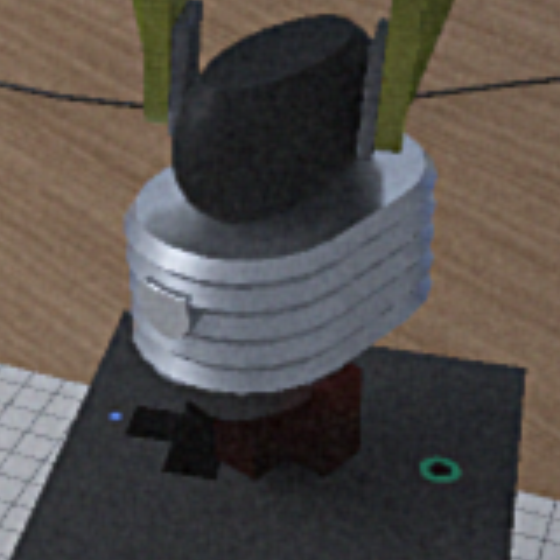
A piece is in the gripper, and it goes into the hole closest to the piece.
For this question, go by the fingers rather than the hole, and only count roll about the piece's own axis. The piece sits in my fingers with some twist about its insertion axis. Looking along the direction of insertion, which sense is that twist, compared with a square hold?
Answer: Clockwise

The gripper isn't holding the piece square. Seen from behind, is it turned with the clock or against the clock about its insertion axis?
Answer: It's turned with the clock.

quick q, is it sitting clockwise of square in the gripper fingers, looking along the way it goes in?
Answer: yes

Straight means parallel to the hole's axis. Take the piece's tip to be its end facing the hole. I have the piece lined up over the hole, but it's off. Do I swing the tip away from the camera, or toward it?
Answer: Toward the camera.

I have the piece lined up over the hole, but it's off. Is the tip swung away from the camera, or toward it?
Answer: Away from the camera.

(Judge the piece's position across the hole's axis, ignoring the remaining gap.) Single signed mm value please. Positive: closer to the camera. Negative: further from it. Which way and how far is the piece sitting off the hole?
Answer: 2

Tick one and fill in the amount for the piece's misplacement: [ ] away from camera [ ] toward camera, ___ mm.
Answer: Toward camera, 2 mm

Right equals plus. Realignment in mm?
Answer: -15 mm

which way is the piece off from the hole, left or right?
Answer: right

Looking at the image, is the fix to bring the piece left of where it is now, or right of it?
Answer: The fix is to bring it left.

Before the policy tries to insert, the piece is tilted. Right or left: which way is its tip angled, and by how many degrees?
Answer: Right, 6 degrees

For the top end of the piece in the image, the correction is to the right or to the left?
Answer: right

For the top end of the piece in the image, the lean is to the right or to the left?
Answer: left

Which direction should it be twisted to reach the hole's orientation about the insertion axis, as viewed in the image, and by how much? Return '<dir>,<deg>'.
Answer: counterclockwise,32

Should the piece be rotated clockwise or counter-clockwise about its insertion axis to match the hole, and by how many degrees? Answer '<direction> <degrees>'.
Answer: counter-clockwise 32

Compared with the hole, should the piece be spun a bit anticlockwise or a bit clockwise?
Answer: anticlockwise
